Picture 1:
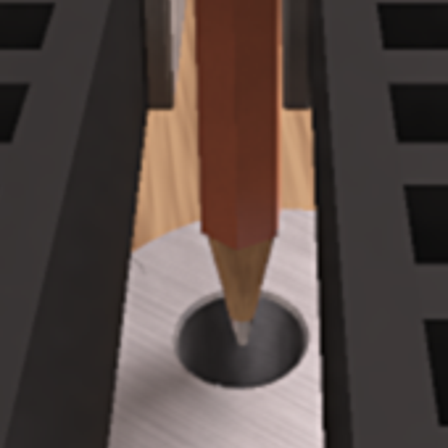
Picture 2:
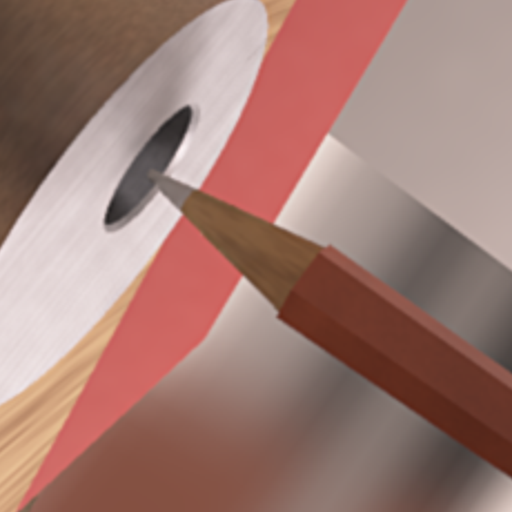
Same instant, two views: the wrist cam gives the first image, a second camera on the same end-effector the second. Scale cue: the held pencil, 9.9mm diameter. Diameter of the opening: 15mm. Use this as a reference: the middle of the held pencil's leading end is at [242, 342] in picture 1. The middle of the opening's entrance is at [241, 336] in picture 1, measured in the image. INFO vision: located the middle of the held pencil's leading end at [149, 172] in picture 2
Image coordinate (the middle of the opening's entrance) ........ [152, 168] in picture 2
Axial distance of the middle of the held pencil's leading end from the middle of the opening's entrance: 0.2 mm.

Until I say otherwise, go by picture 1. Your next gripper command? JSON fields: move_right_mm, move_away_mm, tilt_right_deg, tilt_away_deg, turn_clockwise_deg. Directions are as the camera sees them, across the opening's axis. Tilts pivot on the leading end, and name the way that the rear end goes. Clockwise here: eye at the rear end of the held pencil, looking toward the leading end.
{"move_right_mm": -0.2, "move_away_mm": 1.1, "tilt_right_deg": 0, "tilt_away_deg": 0, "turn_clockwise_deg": 0}
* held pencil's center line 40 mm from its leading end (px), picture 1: [238, 54]
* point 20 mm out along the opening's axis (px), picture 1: [239, 201]
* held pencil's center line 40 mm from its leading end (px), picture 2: [475, 401]
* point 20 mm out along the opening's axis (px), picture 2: [321, 287]
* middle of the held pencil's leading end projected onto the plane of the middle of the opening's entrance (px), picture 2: [147, 171]
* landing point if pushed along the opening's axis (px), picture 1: [242, 343]

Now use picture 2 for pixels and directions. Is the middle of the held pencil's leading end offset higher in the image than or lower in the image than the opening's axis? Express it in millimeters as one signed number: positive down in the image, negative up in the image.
+1

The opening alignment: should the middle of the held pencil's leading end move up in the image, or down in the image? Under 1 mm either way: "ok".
ok
